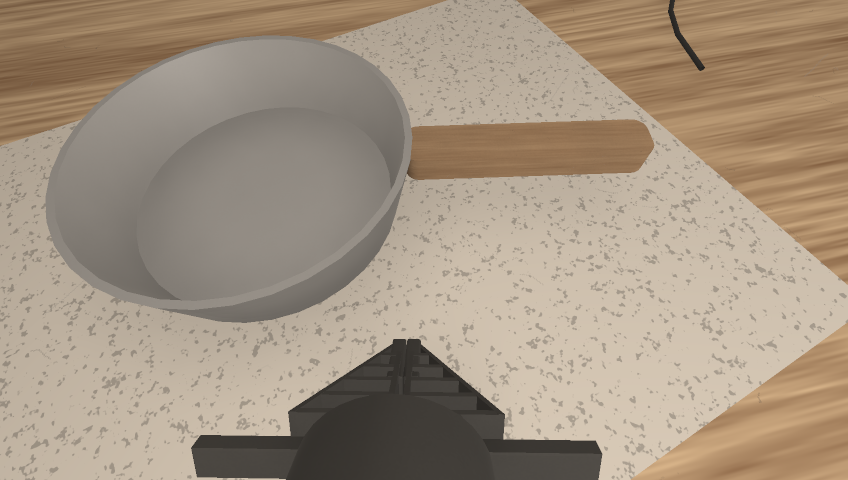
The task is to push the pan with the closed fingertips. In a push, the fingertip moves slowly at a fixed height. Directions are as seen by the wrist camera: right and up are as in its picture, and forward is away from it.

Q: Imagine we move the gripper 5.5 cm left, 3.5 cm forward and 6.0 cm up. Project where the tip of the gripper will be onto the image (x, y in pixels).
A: (304, 218)

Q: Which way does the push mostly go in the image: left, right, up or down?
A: up

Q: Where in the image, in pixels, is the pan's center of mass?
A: (274, 181)

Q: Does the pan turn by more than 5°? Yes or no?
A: No

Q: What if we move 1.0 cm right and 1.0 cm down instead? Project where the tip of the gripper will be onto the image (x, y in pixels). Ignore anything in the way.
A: (430, 376)
